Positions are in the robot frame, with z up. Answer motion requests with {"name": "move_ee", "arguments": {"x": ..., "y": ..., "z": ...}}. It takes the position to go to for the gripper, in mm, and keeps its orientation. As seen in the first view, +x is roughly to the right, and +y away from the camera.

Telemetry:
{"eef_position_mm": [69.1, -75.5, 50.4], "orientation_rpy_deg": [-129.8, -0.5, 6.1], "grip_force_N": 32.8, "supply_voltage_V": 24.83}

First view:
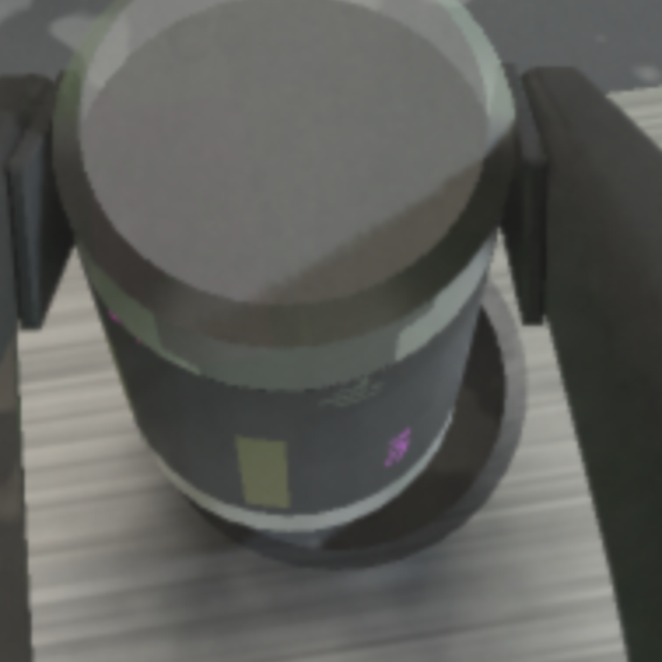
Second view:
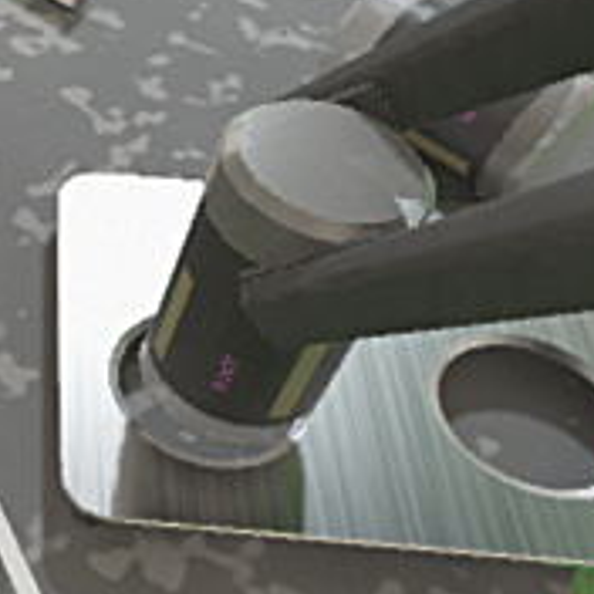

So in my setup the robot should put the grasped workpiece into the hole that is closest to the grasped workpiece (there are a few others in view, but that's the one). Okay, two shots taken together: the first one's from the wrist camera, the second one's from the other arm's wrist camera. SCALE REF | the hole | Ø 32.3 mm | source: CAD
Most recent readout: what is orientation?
[-129.8, -0.5, 6.1]
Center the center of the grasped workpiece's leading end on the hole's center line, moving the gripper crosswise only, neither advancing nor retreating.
{"name": "move_ee", "arguments": {"x": 72.9, "y": -73.6, "z": 50.4}}
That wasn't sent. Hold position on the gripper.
{"name": "move_ee", "arguments": {"x": 69.1, "y": -75.5, "z": 50.4}}
